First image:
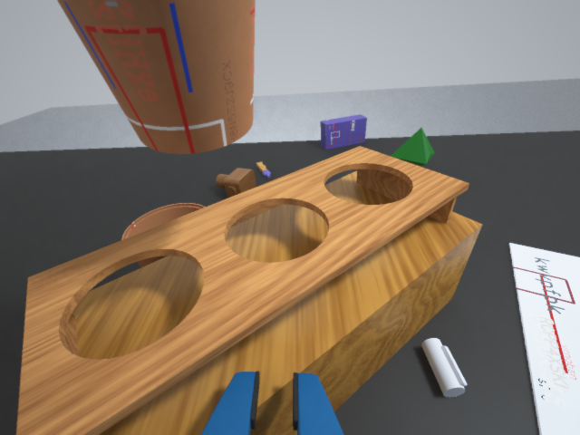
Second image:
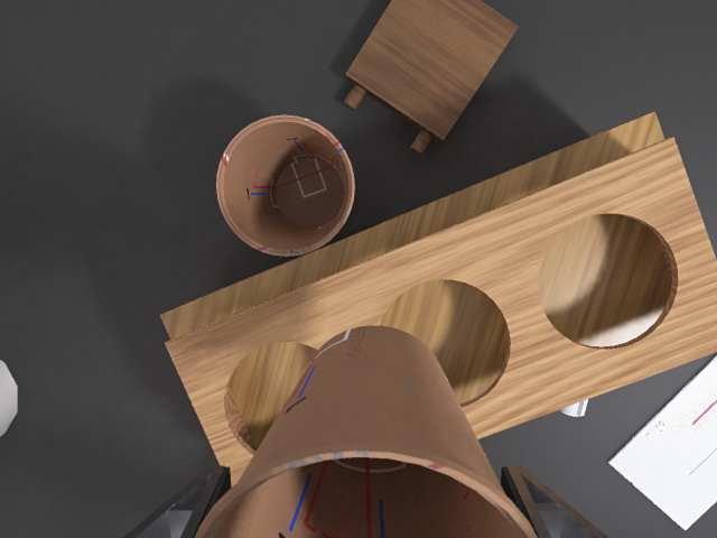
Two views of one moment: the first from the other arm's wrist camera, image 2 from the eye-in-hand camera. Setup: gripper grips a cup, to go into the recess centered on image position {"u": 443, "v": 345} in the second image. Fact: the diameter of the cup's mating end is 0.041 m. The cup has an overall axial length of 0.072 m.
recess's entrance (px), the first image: (276, 225)
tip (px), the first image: (197, 123)
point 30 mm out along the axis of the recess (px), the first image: (270, 170)
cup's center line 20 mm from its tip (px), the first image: (182, 64)
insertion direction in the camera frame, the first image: [0.07, 0.81, 0.58]
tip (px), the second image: (374, 390)
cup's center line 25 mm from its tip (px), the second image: (372, 441)
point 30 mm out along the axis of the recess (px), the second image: (451, 367)
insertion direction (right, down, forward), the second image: [0.05, -0.12, 0.99]
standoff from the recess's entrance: 0.054 m
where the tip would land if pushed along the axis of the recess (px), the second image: (379, 346)
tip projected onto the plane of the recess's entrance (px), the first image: (226, 236)

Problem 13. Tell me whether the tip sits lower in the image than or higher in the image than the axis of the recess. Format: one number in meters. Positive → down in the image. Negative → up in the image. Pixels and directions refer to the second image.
0.000

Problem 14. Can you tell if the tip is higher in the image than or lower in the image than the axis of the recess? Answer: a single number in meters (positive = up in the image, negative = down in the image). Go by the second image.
0.000

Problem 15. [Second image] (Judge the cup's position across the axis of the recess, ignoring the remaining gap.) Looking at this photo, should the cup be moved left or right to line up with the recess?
It should be moved right.

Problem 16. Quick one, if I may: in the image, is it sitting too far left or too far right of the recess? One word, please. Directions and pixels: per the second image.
left

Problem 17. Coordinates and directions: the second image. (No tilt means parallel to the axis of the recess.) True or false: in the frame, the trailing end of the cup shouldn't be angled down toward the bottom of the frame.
True

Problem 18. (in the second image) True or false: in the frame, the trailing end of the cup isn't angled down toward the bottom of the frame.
False

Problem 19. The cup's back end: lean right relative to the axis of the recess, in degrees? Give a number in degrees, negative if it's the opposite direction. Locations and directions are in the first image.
+1.0
